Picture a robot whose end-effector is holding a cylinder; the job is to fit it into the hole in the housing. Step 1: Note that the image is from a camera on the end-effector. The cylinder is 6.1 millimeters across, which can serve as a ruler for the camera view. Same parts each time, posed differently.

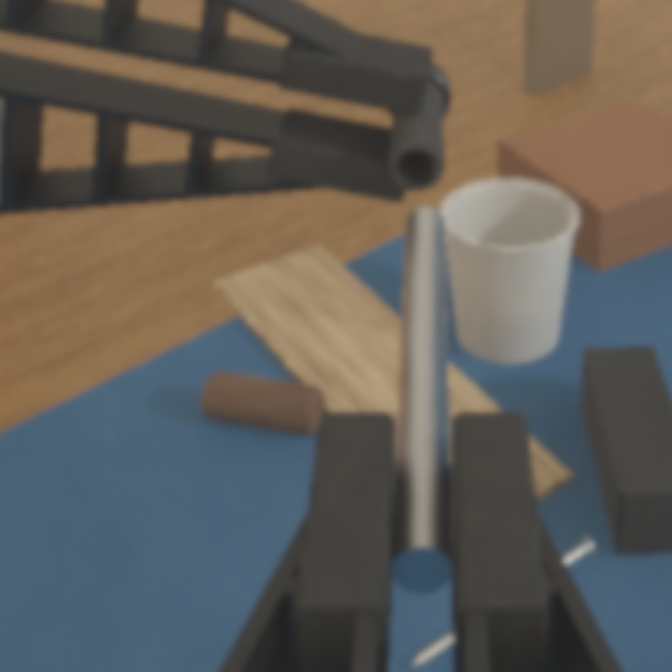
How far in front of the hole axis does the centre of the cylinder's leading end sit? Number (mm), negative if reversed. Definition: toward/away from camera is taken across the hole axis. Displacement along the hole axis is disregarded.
0.7
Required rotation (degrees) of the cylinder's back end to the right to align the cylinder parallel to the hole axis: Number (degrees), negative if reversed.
0
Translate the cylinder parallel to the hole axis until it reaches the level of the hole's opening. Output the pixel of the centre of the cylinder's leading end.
[425, 164]

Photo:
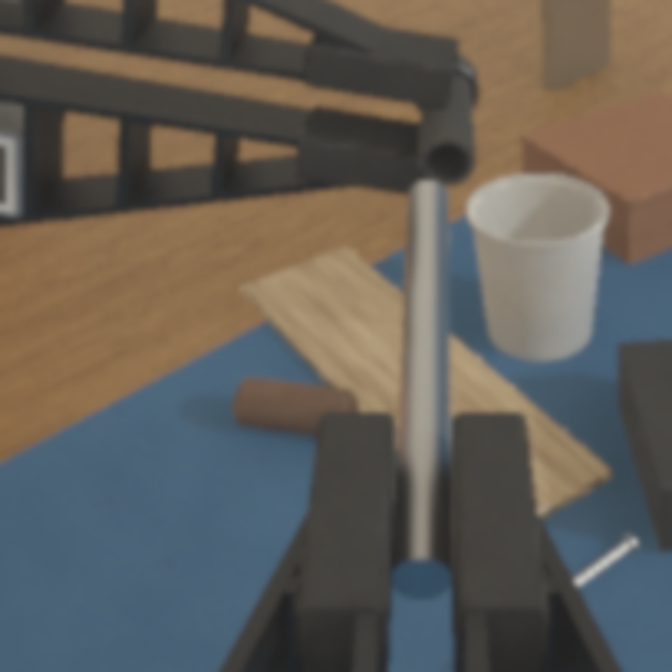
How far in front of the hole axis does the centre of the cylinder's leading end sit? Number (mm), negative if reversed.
2.0
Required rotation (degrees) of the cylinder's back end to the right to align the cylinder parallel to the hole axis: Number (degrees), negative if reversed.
1
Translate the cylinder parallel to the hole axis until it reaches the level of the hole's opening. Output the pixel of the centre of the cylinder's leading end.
[428, 151]

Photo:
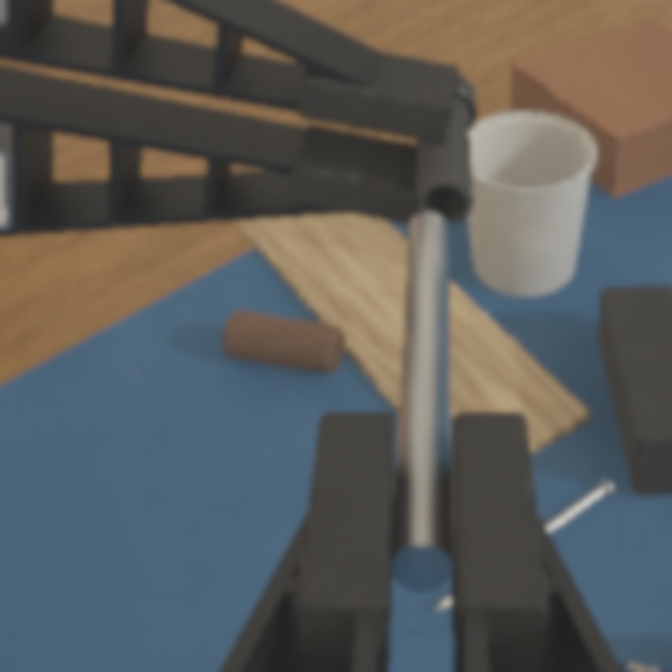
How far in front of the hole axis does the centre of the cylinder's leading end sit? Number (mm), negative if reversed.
2.4
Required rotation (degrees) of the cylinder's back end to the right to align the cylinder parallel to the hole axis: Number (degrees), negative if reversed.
0
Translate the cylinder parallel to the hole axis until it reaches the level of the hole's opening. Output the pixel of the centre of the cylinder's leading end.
[428, 192]

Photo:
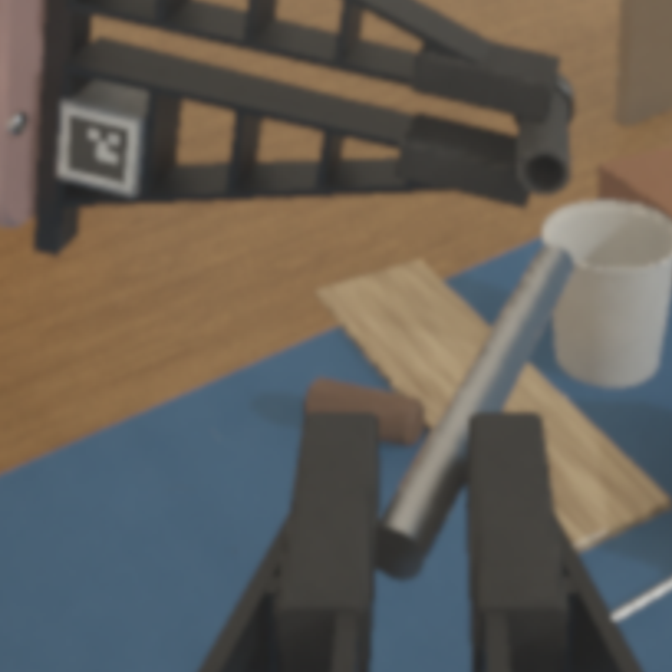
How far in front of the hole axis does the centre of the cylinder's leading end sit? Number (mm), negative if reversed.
-2.4
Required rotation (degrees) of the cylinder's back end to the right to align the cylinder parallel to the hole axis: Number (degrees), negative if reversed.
15
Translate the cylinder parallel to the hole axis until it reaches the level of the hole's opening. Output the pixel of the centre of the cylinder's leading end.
[552, 185]

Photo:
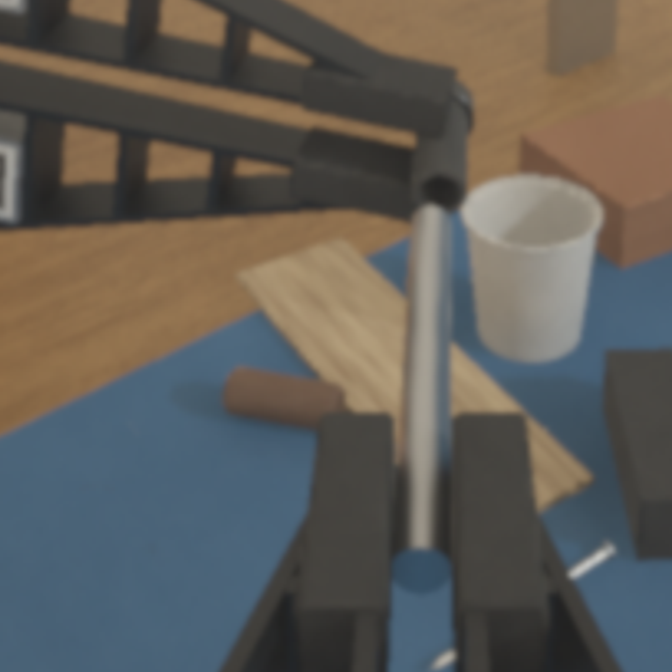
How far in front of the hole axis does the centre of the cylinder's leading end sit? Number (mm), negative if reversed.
3.6
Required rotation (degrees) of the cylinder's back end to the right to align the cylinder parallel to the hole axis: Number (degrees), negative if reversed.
0
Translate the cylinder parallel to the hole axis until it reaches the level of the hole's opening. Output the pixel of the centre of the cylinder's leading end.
[432, 174]
